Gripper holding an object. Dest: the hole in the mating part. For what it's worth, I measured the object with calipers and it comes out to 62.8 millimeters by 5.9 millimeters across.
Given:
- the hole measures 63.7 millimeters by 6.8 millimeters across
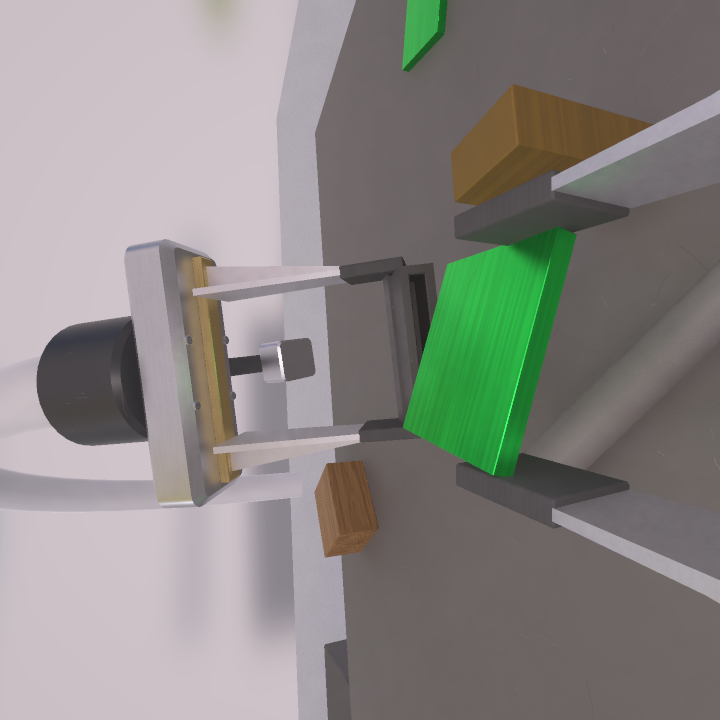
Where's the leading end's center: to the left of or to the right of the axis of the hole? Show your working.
Leading end at [431, 347], hole at [425, 346]
Gap along the axis ≈ 26.9 mm
Pushed straight in, it lands at [416, 348]
Its miss has a component of 8.9 px to the left
Scale that way ≈ 2.25 px/mm
Offset = 8.9 / 2.25 = 4.0 mm
Answer: Left
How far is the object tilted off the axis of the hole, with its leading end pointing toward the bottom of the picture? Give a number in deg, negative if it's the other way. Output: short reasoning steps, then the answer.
Leading end at [431, 347]
50 mm back along its center line: [522, 352]
If it were straight, that would be at [482, 345]
The difference has a component of 6.2 px toward the bottom of the picture
At about 3.95 px/mm, that's 6.2 / 3.95 = 1.6 mm
Its tail end leans asin(1.6 / 50) = 2° that way, so its leading end points toward the top of the picture
Answer: -2
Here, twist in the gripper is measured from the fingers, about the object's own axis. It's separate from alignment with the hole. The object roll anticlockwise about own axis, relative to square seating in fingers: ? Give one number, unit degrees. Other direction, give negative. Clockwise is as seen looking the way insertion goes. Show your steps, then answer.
Across its leading end, its midline runs from [409, 429] to [454, 266]
Square in the fingers, that would run from [431, 431] to [432, 262]
So it's rolled about 16° clockwise
Answer: -16
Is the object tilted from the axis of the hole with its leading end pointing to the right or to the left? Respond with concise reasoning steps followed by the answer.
Leading end at [431, 347]
50 mm back along its center line: [522, 352]
If it were straight, that would be at [482, 345]
The difference has a component of 42.6 px to the right
At about 3.84 px/mm, that's 42.6 / 3.84 = 11.1 mm
Its tail end leans asin(11.1 / 50) = 13° that way, so its leading end points to the left
Answer: Left
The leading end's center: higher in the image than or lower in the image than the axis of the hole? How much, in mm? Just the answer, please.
0.5 mm lower
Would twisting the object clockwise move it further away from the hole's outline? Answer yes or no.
Yes
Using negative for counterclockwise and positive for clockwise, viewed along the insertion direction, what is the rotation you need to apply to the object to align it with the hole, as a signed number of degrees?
-23°
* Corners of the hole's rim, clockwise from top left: [409, 275], [424, 273], [441, 417], [425, 419]
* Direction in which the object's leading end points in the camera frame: [-0.30, -0.05, 0.95]
